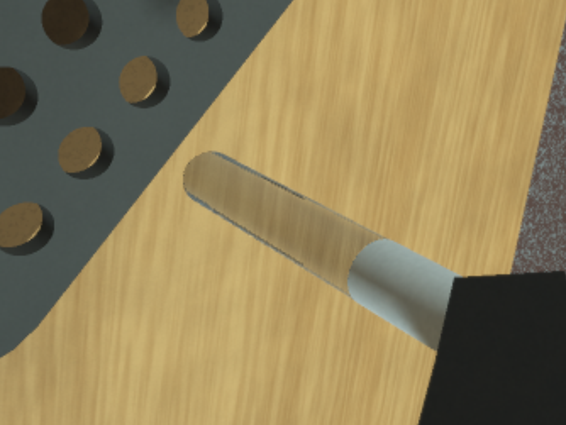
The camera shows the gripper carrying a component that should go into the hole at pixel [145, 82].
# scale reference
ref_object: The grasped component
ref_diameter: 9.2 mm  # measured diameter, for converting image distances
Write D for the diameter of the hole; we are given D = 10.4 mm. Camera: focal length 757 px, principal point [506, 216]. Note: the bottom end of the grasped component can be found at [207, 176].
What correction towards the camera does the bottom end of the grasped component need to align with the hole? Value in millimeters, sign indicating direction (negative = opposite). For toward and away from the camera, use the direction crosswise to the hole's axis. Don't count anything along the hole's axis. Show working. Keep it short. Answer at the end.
Leading end at [207, 176], hole at [145, 82]
Gap along the axis ≈ 33.2 mm
Pushed straight in, it lands at [108, 129]
Its miss has a component of 13.9 px towards the camera
Scale that way ≈ 5.0 px/mm
Offset = 13.9 / 5.0 = 2.8 mm
So: -2.8
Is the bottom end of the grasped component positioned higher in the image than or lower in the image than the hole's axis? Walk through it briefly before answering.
Leading end at [207, 176], hole at [145, 82]
Gap along the axis ≈ 33.2 mm
Pushed straight in, it lands at [108, 129]
Its miss has a component of 58.1 px down in the image
Scale that way ≈ 5.13 px/mm
Offset = 58.1 / 5.13 = 11.3 mm
So: lower
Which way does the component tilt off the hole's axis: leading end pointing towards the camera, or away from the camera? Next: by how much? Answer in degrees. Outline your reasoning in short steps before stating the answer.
If it were straight, the component would be seen about 36° from end-on
It's seen about 31° from end-on
Its rear end leans 36 - 31 = 5° towards the camera, so its leading end points away from the camera
So: away, 5°
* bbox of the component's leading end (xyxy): [182, 152, 229, 199]
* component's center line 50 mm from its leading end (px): [394, 282]
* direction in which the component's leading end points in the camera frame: [-0.73, -0.31, 0.61]
